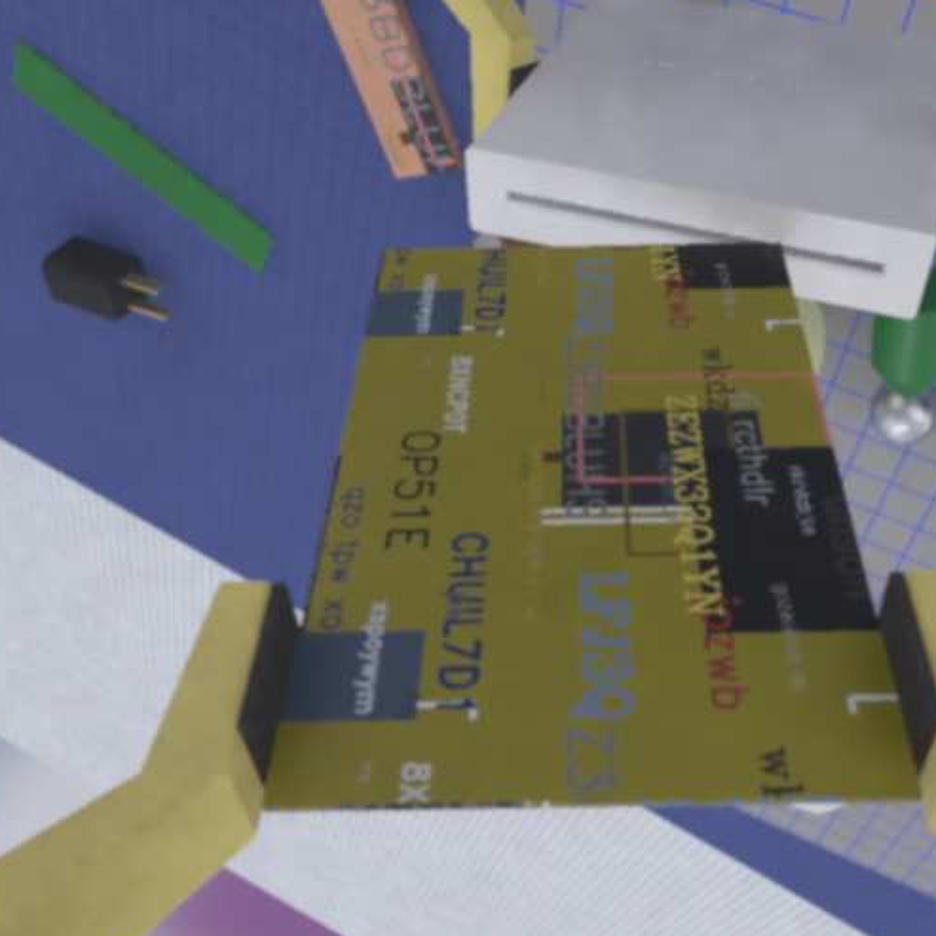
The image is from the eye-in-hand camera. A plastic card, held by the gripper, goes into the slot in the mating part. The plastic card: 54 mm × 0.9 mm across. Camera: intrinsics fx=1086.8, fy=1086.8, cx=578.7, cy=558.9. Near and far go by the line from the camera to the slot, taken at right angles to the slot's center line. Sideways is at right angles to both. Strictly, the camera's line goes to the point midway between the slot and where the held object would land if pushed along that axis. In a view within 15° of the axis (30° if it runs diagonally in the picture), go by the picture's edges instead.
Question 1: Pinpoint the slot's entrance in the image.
(686, 232)
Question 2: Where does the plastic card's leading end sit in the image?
(581, 247)
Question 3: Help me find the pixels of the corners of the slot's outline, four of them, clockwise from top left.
(510, 193), (877, 265), (874, 274), (510, 202)
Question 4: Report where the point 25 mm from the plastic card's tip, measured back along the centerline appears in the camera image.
(583, 358)
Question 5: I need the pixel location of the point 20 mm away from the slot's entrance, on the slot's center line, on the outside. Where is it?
(644, 313)
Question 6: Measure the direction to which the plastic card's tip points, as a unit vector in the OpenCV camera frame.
[-0.01, -0.73, 0.69]
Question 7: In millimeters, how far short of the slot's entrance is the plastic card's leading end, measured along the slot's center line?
9.5 mm
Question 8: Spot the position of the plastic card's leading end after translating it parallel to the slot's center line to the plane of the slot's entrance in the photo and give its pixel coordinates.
(603, 212)
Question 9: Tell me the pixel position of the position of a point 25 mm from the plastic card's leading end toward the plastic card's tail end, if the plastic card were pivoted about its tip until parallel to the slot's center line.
(514, 355)
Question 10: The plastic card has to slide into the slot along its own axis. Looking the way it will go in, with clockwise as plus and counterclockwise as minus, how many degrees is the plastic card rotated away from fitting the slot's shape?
-1.9°
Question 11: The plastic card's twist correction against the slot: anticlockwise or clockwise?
The twist correction is clockwise.
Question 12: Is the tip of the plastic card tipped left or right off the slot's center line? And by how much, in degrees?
17.2° left
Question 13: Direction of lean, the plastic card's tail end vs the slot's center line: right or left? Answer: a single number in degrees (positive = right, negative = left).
+17.2
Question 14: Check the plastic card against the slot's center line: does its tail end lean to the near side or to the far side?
Near side
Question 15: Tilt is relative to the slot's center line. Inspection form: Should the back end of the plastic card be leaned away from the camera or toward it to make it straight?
The back end should be leaned 9.6° away from the camera.
